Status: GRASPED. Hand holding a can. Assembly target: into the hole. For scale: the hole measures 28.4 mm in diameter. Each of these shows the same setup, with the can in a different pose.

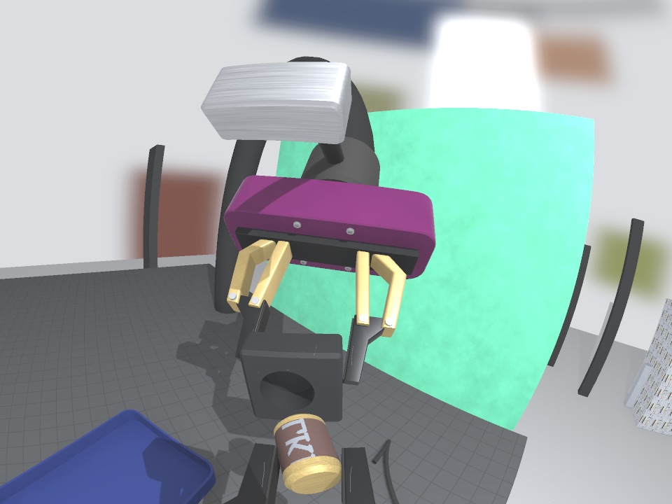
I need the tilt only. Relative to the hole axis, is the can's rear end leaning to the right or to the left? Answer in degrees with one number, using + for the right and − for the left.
+17.6
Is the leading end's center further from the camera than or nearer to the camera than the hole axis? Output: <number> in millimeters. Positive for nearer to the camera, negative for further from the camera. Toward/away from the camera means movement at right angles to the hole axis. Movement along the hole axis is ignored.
+3.8
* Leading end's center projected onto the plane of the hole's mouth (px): (303, 390)

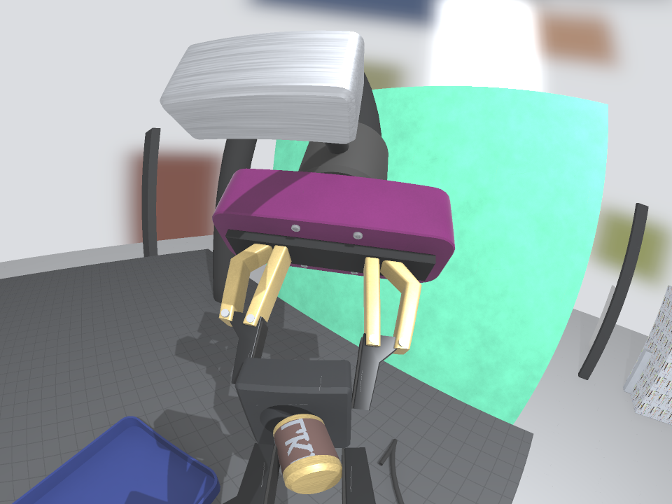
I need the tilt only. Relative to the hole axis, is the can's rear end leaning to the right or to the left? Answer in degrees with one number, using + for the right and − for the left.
+17.4
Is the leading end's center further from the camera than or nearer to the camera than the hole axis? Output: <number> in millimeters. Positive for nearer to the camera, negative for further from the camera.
+5.9
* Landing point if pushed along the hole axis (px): (299, 417)

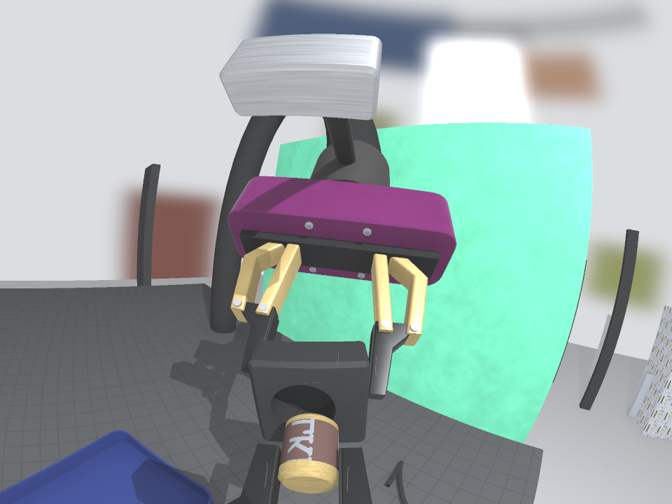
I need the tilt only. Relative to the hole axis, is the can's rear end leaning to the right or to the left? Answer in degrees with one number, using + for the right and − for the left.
-0.2
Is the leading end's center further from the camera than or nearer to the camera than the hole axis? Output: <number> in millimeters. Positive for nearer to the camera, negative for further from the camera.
-5.2
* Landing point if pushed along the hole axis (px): (312, 418)
